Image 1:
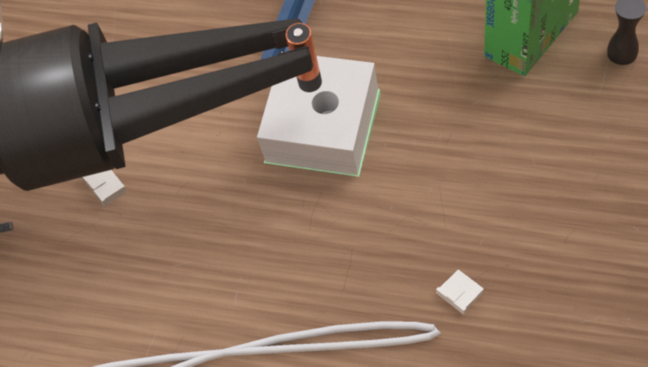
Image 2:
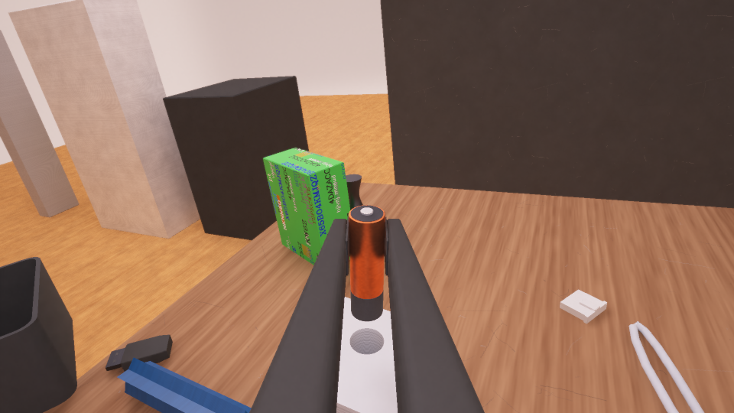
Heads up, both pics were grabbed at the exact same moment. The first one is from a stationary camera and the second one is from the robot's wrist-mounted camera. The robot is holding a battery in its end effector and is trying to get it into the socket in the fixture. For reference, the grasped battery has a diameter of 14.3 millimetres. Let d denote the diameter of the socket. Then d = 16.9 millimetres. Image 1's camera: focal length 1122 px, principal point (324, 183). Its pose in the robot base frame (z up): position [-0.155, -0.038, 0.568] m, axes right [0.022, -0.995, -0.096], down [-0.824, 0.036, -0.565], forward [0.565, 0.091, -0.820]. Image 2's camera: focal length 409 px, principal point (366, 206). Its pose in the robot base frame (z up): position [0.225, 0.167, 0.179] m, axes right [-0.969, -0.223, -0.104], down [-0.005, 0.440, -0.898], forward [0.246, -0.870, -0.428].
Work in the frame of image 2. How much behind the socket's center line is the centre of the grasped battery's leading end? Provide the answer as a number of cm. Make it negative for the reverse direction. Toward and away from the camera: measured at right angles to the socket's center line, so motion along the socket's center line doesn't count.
-0.60

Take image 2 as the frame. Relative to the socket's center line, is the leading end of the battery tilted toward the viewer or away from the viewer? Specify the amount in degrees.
0 degrees

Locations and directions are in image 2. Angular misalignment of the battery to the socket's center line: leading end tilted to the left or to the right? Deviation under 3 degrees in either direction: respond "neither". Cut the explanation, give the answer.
neither

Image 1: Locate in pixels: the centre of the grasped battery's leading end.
(310, 82)

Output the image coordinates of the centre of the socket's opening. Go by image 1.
(325, 102)

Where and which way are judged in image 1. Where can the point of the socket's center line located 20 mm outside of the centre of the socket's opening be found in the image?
(321, 84)

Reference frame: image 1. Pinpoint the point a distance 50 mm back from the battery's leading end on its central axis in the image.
(298, 33)

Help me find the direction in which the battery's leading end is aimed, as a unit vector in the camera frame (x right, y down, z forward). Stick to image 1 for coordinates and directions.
[0.12, 0.47, 0.88]

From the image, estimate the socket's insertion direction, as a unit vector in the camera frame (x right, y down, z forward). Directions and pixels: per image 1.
[0.12, 0.47, 0.88]

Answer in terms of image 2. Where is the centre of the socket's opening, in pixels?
(366, 340)

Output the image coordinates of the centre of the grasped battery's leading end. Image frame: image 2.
(367, 310)

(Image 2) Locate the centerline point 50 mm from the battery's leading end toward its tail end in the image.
(367, 213)

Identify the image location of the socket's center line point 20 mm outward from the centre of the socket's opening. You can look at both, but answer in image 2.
(366, 309)

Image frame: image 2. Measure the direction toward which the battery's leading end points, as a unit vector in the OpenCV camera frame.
[0.00, 0.88, 0.47]

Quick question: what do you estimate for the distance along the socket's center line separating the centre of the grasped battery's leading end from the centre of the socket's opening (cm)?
2.49 cm

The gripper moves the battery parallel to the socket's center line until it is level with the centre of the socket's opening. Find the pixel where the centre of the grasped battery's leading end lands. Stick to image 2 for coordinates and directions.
(367, 350)

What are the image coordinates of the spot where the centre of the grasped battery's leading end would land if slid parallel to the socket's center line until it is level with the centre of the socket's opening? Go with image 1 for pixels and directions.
(315, 104)

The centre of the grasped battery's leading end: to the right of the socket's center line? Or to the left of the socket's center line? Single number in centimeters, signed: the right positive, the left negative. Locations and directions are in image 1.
-0.60

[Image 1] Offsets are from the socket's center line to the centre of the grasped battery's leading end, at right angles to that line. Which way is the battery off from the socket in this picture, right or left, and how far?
Left, 6.0 mm
